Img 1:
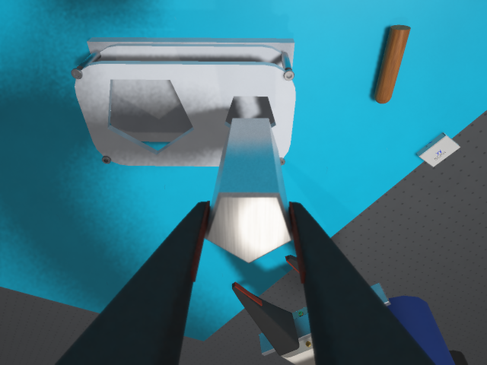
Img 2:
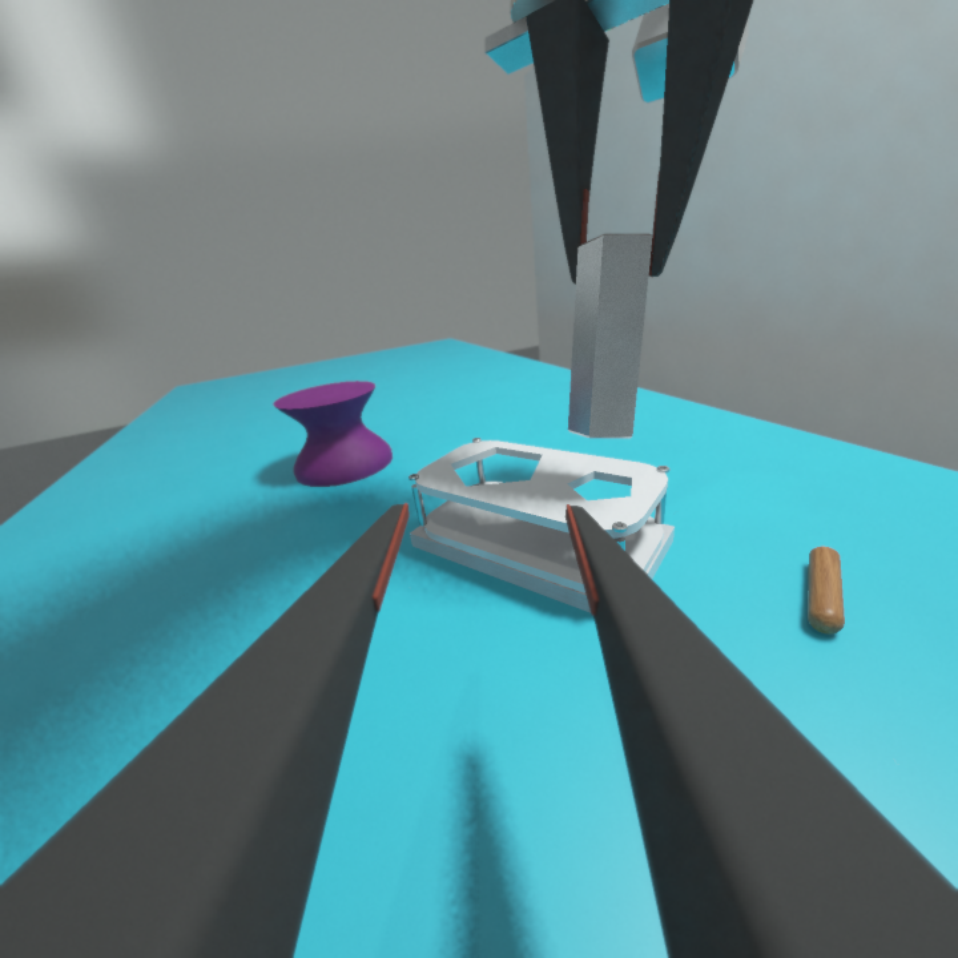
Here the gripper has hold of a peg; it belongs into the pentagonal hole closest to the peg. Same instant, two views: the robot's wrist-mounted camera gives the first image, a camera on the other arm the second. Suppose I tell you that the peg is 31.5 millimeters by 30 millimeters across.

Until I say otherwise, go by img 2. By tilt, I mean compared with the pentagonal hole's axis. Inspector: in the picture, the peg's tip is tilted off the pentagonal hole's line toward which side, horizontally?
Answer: Left

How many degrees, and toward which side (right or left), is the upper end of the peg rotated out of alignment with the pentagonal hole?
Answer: 4° to the right

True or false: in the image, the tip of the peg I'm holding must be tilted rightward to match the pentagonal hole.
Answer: True

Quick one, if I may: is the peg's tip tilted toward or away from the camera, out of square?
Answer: Toward
